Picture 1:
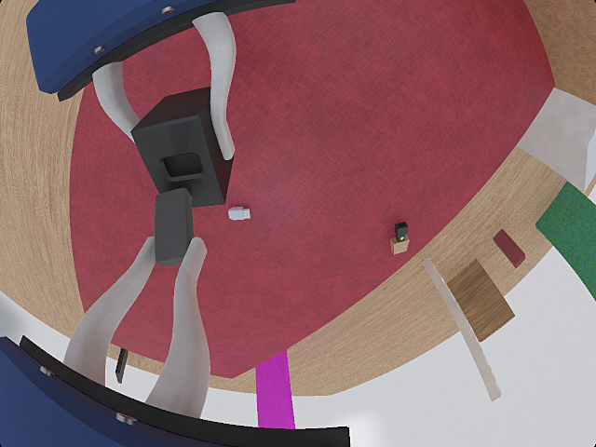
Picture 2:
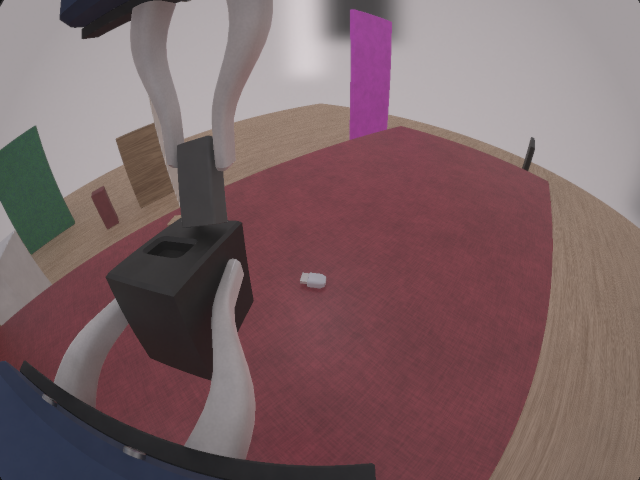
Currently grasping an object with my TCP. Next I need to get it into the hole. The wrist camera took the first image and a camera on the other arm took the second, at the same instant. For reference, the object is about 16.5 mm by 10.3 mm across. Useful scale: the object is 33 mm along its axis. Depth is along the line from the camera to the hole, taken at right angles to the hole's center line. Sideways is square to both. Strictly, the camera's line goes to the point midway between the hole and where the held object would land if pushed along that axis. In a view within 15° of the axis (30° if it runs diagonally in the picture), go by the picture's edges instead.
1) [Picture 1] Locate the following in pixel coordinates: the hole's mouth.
(181, 167)
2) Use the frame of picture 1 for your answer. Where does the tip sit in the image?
(173, 196)
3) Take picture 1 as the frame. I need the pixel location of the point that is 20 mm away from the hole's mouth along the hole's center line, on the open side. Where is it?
(168, 198)
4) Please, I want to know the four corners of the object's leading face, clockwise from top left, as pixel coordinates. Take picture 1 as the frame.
(154, 194), (185, 186), (192, 197), (163, 204)
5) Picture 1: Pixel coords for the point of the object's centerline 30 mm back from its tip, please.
(175, 255)
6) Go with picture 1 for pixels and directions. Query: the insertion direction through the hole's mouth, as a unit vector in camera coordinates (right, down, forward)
[-0.10, -0.76, 0.64]
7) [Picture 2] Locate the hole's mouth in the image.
(169, 246)
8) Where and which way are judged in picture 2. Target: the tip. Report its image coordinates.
(204, 225)
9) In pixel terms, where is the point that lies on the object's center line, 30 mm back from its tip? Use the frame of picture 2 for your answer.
(199, 148)
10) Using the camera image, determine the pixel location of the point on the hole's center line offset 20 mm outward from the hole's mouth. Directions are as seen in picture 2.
(157, 193)
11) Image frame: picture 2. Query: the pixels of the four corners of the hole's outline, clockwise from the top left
(144, 251), (161, 237), (195, 240), (178, 256)
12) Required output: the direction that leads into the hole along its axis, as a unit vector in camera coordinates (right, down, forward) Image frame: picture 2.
[-0.02, 0.89, 0.46]
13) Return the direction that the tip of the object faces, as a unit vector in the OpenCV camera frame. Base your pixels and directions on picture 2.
[0.09, 0.99, 0.15]
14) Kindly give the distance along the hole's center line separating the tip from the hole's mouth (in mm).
2.8 mm
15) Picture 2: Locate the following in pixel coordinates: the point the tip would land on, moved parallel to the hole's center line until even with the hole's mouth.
(206, 231)
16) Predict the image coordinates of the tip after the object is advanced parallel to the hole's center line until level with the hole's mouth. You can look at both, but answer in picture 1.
(175, 192)
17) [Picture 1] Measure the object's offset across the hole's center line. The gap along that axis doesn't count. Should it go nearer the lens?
Yes
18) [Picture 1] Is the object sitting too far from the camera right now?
Yes
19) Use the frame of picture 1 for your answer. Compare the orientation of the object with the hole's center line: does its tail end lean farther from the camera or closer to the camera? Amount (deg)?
Farther, 9°
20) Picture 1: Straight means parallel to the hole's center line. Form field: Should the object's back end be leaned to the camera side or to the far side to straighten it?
The back end should be leaned 9° to the camera side.
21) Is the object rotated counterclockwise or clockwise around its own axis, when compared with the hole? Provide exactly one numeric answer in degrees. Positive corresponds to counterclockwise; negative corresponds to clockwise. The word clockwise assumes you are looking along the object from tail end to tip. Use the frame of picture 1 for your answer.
-1
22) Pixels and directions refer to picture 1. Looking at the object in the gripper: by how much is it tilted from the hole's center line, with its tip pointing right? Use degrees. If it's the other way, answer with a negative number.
-18
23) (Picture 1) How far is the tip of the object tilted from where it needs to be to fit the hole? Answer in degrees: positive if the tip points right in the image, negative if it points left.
-18°
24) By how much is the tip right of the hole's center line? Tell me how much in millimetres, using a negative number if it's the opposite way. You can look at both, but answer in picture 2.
15.5
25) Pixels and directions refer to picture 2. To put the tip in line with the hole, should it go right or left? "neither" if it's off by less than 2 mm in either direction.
Left
